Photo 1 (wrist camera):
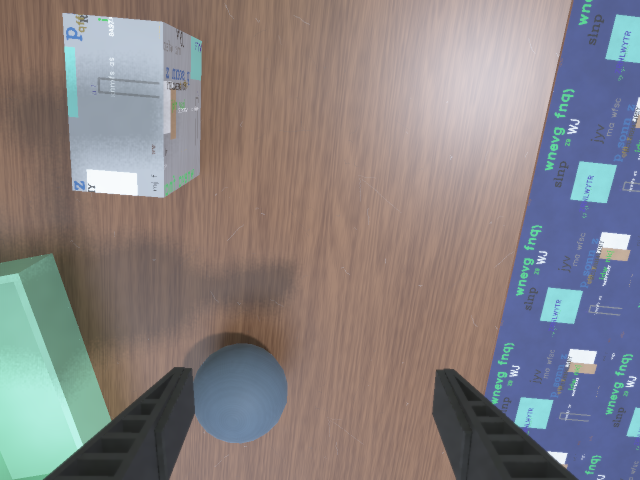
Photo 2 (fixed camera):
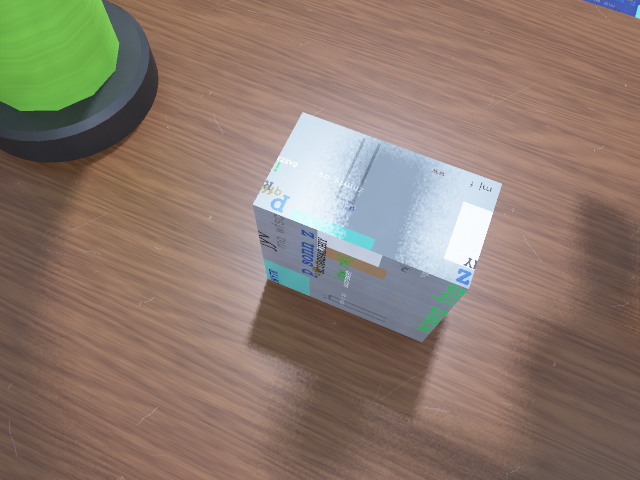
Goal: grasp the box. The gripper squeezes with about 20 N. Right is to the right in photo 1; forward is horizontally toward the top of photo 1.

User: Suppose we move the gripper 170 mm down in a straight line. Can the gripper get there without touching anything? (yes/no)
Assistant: no
